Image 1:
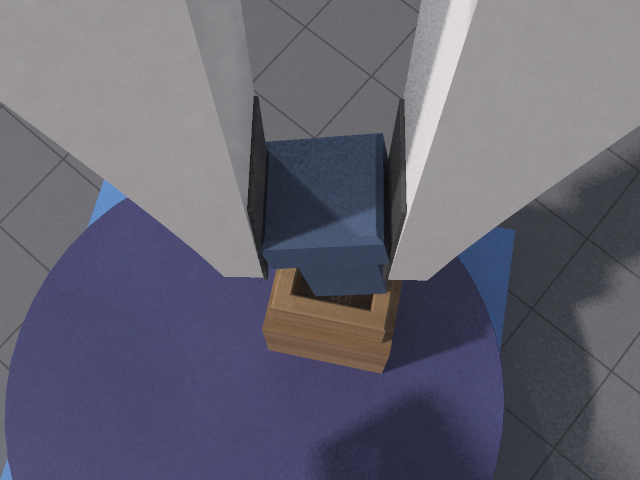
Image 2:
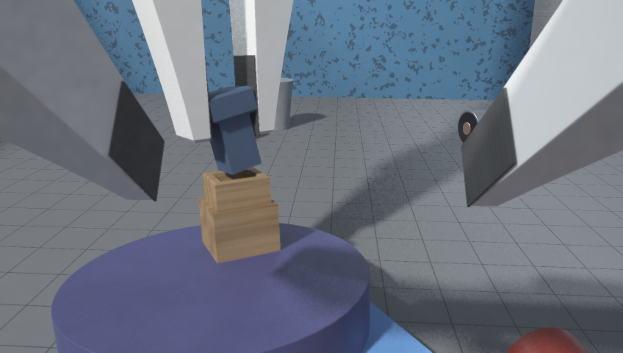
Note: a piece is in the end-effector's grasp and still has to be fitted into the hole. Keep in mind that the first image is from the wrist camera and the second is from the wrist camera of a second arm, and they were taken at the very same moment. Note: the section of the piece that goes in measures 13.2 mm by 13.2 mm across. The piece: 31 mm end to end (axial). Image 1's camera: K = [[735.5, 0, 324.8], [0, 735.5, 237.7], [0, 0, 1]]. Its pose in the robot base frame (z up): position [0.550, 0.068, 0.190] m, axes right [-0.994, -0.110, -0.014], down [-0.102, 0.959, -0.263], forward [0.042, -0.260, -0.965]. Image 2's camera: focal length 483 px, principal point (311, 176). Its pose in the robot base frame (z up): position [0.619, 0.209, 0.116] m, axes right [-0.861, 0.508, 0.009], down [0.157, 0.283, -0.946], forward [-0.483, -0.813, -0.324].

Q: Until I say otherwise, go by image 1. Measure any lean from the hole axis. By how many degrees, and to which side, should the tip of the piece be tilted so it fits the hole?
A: 11° to the left

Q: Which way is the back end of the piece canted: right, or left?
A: It's canted left.

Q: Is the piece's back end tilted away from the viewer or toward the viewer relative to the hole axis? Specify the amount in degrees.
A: away, 1°

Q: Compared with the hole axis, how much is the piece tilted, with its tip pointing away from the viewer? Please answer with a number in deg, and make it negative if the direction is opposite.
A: -1

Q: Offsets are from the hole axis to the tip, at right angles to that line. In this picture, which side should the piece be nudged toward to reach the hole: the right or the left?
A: It should be nudged toward the left.

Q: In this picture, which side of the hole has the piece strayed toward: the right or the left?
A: It has strayed toward the right.

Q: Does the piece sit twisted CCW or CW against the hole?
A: It sits twisted 11° CCW.

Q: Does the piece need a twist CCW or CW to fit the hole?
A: It needs an 11° twist CW.
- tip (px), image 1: (351, 261)
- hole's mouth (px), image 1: (339, 264)
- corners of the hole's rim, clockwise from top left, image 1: (309, 221), (385, 236), (371, 309), (292, 293)
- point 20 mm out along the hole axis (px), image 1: (342, 225)
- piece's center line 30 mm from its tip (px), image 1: (321, 189)
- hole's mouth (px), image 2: (235, 174)
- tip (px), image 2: (239, 166)
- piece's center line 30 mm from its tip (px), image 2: (220, 93)
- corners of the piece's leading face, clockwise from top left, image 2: (218, 170), (246, 159), (261, 163), (232, 174)
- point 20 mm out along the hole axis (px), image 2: (231, 124)
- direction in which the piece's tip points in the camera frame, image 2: [0.20, 0.93, 0.31]
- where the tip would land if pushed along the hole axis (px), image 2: (240, 173)
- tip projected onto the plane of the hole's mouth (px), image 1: (350, 266)
